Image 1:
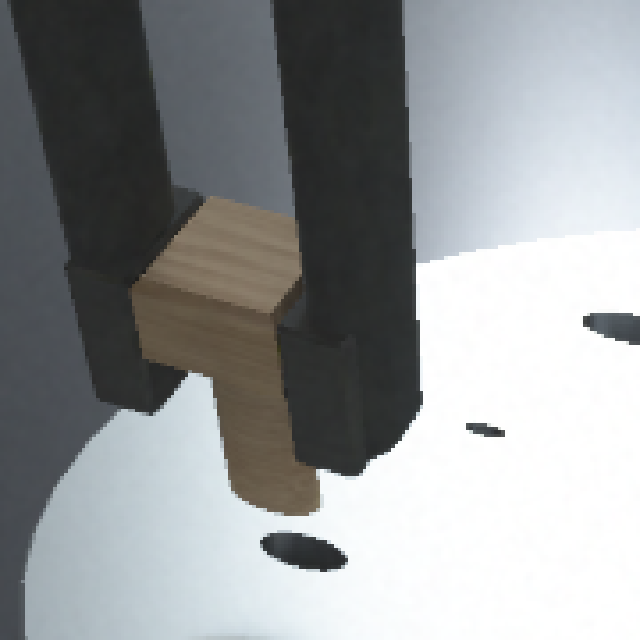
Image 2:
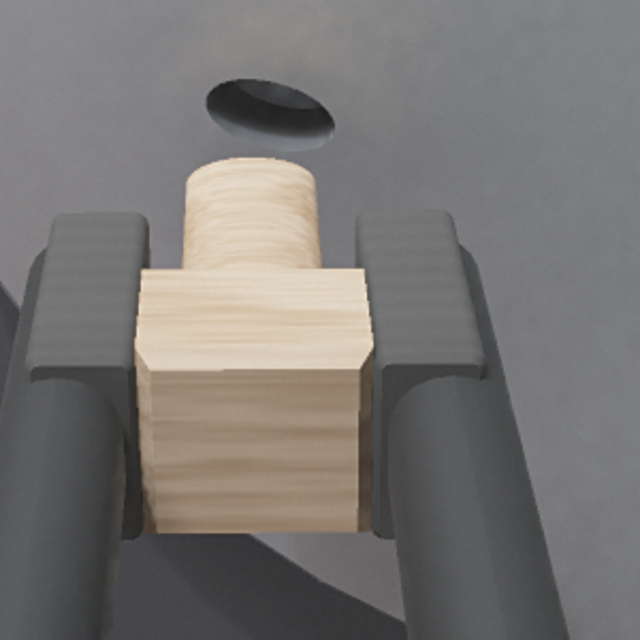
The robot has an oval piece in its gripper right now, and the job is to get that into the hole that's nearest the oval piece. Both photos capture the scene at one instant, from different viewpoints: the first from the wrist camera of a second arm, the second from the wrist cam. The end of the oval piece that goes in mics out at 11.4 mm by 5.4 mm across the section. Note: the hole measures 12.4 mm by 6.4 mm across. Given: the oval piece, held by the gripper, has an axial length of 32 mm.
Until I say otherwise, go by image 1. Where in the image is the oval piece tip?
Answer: [275, 494]

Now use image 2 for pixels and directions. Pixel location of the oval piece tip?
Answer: [251, 184]

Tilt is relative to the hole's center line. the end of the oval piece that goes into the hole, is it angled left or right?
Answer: left

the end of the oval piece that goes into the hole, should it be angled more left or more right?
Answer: right

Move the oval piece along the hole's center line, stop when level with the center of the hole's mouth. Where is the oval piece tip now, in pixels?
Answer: [262, 149]

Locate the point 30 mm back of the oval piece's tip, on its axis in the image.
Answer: [255, 429]

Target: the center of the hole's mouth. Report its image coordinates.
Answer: [269, 115]

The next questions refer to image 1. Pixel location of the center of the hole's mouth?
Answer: [303, 551]

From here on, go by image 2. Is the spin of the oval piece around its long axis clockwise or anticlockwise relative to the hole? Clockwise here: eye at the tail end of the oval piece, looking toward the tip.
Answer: anticlockwise

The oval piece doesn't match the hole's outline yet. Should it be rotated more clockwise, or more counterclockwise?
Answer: It should be rotated more clockwise.

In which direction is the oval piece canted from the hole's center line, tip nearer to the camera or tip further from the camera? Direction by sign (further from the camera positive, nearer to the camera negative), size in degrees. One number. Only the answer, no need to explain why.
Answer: -10

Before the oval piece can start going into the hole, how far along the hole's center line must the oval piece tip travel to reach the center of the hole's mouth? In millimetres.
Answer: 9.2 mm

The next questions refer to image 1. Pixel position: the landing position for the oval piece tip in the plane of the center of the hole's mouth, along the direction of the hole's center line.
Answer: [284, 564]

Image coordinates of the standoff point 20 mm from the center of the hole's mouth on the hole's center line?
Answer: [284, 393]

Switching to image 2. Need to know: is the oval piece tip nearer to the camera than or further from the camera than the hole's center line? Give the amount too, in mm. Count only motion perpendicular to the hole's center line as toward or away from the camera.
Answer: further, 3.4 mm

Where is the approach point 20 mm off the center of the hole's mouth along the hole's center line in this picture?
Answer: [242, 192]

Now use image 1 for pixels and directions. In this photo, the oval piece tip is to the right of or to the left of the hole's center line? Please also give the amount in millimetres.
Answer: left, 2.4 mm

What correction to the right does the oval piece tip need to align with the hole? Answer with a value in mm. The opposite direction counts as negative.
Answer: 2.4
